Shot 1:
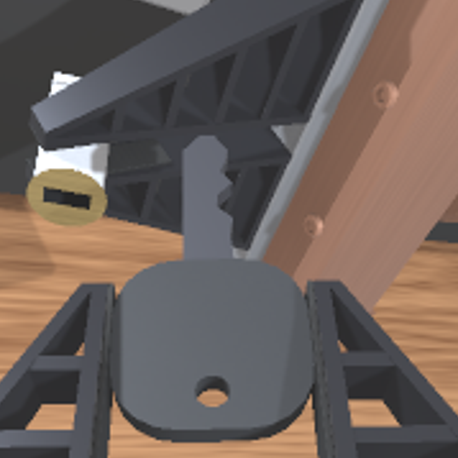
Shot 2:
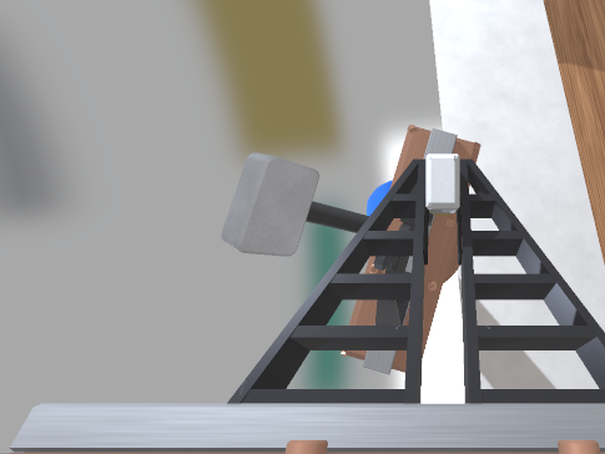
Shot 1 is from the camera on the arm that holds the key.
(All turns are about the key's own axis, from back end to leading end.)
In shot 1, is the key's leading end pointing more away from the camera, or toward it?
away
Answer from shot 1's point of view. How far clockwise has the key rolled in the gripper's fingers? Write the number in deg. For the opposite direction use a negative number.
0
